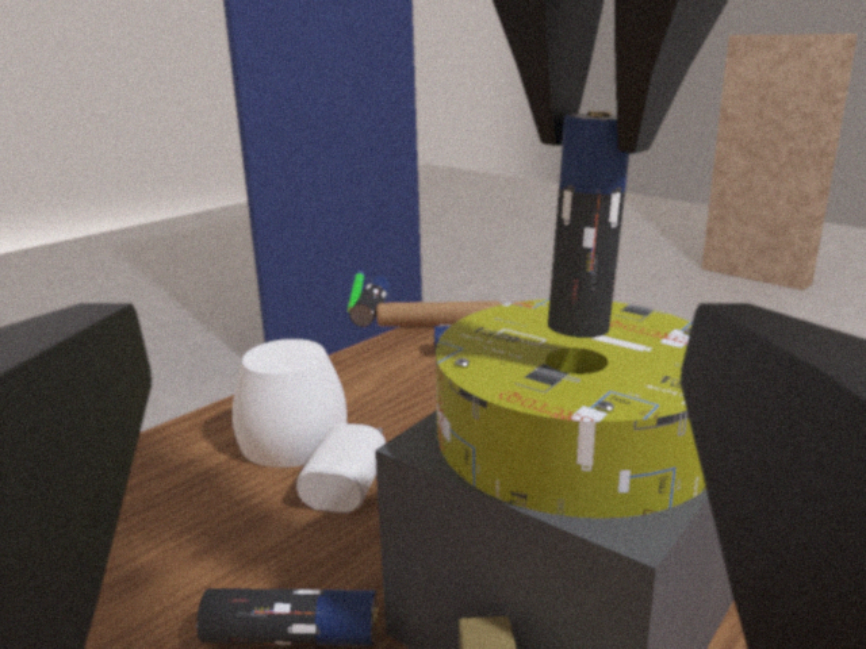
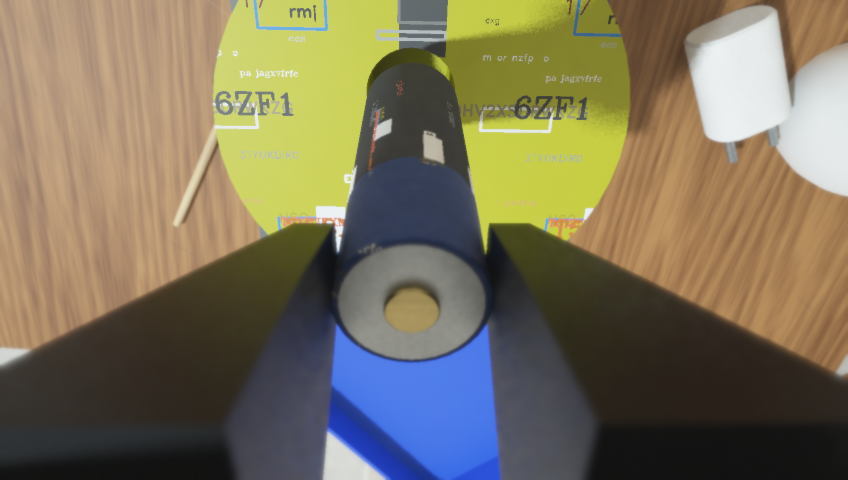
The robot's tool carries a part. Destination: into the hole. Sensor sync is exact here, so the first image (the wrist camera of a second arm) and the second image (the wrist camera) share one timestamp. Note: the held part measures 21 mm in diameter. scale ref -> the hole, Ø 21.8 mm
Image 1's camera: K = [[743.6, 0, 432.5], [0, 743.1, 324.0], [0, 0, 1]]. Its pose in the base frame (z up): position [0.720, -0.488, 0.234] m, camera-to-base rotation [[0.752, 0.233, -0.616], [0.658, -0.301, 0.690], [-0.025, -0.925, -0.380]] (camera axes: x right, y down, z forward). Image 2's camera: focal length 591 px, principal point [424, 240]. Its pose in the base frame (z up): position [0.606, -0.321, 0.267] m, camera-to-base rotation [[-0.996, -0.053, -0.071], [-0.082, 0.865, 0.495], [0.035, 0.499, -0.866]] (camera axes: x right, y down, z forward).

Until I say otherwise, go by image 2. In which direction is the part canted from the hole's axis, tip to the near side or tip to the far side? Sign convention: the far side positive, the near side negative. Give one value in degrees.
-3
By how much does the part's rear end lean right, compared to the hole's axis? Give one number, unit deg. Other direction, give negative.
-1
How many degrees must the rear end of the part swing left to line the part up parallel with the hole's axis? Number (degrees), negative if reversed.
-1
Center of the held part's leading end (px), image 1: [578, 327]
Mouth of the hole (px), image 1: [576, 360]
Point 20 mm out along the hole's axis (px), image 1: [579, 306]
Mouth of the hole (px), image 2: [410, 93]
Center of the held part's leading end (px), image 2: [411, 108]
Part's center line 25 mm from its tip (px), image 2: [411, 155]
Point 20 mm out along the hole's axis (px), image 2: [412, 119]
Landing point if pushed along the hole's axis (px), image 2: [411, 92]
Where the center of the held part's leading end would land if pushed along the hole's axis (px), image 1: [576, 360]
